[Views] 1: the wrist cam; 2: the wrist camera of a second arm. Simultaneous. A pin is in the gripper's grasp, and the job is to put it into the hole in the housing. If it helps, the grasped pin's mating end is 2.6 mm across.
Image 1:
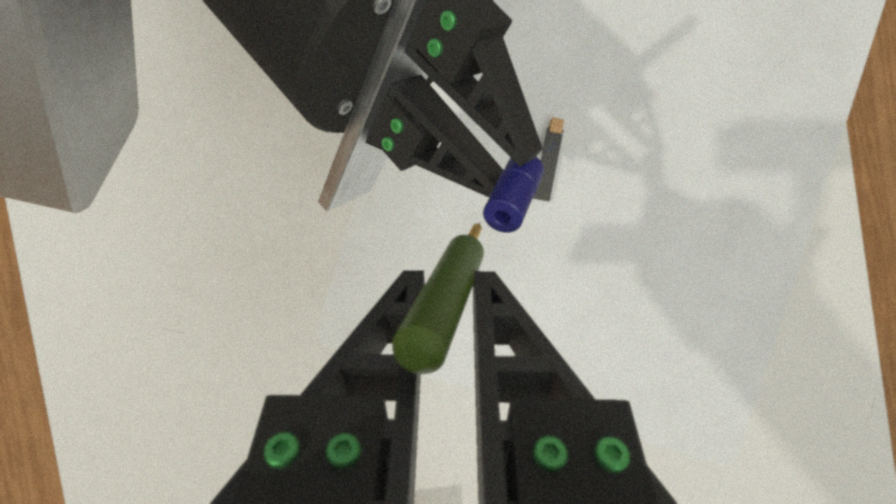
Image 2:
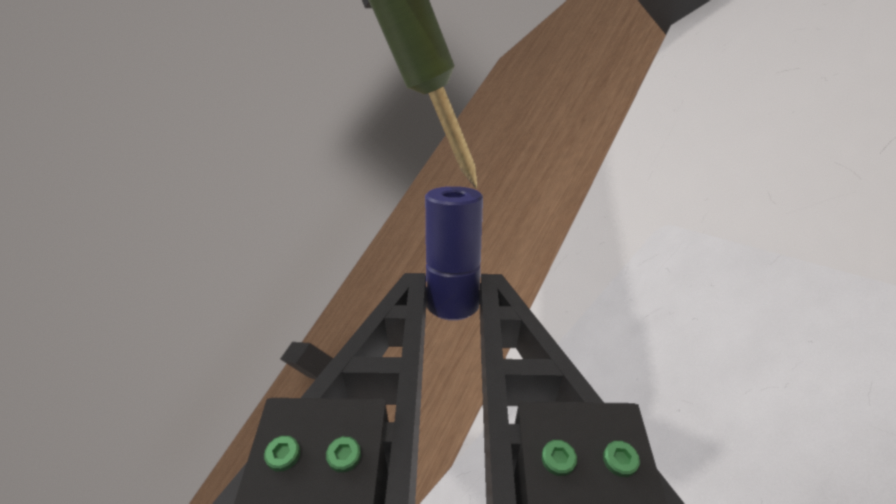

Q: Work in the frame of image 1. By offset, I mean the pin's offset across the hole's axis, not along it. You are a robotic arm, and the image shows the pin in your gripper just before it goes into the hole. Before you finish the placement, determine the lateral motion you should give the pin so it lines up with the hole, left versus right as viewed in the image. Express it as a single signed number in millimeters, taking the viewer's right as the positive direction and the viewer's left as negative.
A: +4.6 mm
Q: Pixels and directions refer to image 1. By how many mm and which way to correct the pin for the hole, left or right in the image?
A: 4.6 mm right
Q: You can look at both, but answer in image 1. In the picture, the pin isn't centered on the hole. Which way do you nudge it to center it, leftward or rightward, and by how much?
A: Rightward, 4.6 mm
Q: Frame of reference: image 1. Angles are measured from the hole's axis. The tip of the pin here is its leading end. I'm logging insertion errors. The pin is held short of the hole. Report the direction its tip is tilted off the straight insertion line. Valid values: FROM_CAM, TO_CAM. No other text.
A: FROM_CAM
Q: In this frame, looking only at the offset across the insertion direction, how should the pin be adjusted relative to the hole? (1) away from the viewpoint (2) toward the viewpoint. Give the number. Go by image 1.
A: 2
